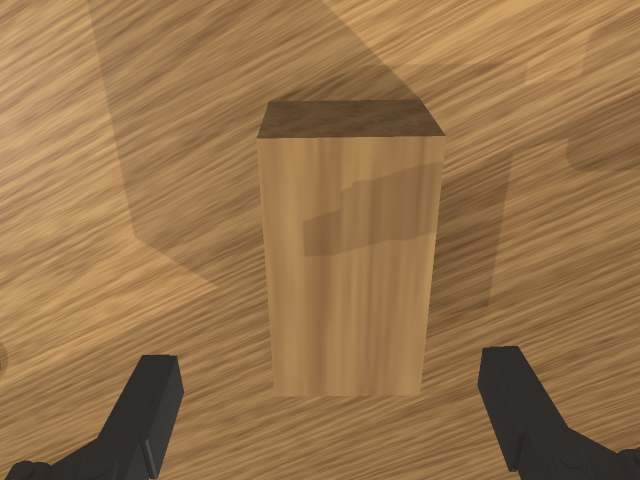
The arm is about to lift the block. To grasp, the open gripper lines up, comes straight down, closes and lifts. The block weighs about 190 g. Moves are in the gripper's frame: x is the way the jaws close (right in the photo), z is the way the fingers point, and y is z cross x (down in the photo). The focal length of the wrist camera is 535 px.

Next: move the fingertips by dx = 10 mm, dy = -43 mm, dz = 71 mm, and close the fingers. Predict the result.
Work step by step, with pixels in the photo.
Open fingertips: (237, 140) and (468, 133)
Their height above the table: 30 mm
Way in: clear.
The fingers overlap it by 19 mm from their tips.
Width at the pads: 59 mm
Once gripped, the pads press on it head-on.
Weight: about 190 g
Center of mass: (346, 251), 52 mm horizontally from the middle of where it's gripped
The pads can hold that.
Answer: It's held firmly, and lifts cleanly.

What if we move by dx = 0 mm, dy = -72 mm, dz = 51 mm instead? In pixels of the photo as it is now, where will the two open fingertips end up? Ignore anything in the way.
(183, 64) and (460, 56)

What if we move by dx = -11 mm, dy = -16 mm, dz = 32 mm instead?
(161, 265) and (423, 258)

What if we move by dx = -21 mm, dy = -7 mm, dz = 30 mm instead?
(131, 292) and (389, 286)

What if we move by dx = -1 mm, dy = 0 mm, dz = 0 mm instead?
(178, 373) and (477, 366)

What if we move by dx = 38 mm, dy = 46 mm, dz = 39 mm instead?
(324, 393) and (541, 388)

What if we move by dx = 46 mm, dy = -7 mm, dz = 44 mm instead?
(343, 264) and (585, 257)
